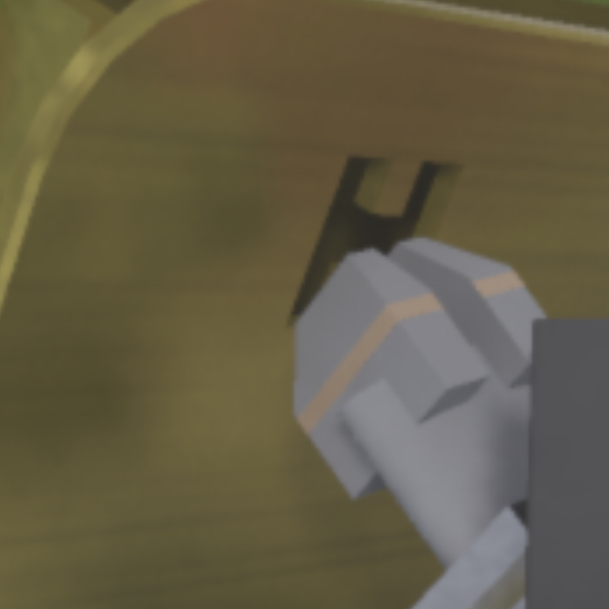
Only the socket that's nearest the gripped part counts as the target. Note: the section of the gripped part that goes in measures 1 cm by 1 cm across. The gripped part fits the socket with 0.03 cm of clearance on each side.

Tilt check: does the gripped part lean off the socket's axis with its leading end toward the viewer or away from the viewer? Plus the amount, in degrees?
13° toward
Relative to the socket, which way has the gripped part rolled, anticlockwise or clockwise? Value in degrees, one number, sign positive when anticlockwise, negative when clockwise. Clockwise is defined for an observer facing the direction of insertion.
+11
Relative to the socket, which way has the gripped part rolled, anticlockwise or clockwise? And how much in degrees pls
11° anticlockwise
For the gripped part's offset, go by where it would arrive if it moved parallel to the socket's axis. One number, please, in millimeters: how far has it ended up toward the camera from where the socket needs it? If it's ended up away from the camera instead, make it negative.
+7.0 mm
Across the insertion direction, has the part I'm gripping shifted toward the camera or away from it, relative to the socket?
It has shifted toward the camera.
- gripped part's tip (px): [359, 279]
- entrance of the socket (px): [376, 244]
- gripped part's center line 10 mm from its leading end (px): [463, 426]
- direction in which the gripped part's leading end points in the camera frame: [-0.57, -0.81, 0.13]
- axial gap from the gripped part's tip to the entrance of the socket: 5.1 mm
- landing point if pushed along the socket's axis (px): [294, 236]
